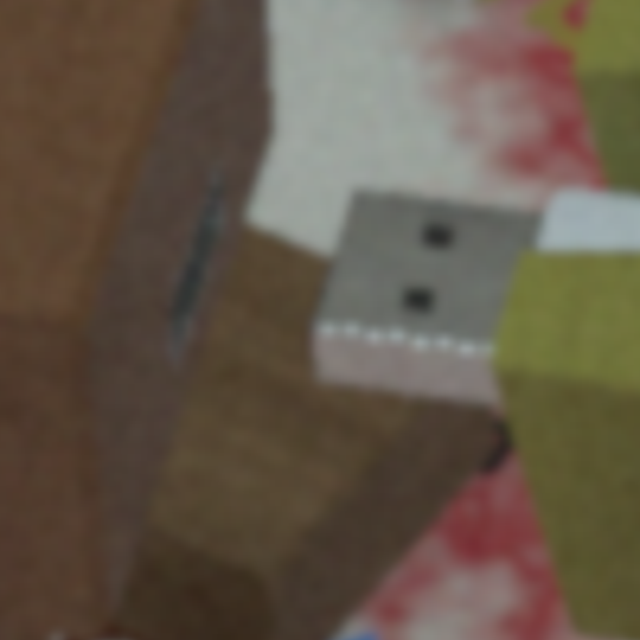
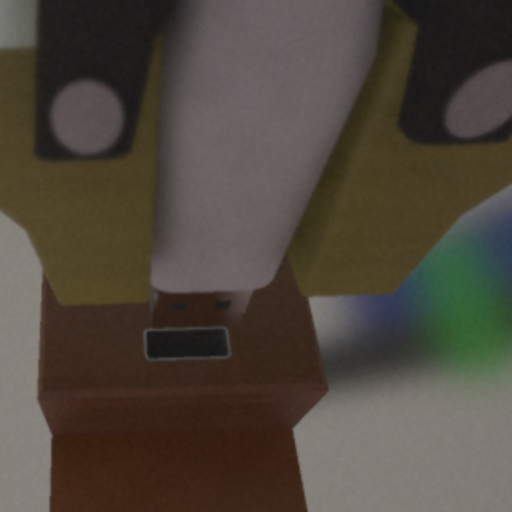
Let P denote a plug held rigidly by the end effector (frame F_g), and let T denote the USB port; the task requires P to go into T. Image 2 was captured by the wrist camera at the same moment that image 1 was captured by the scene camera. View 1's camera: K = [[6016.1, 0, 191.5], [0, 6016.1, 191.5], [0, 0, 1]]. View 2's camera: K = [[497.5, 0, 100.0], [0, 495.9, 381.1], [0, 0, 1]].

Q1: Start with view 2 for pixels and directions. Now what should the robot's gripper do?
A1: It's lined up and straight, so push it straight in.
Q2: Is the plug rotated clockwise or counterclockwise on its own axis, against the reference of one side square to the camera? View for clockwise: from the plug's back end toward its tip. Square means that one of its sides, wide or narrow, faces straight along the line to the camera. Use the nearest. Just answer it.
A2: counterclockwise
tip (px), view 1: (333, 282)
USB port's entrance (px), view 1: (196, 264)
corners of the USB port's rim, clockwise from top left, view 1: (219, 163), (222, 222), (173, 366), (169, 308)
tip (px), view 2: (193, 314)
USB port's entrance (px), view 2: (186, 343)
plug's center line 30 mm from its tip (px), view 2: (240, 123)
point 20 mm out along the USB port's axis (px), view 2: (207, 261)
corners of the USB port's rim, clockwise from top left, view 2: (145, 331), (225, 328), (229, 356), (147, 358)
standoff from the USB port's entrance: 8 mm
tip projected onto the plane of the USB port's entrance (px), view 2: (186, 343)
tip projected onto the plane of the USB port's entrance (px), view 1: (196, 264)
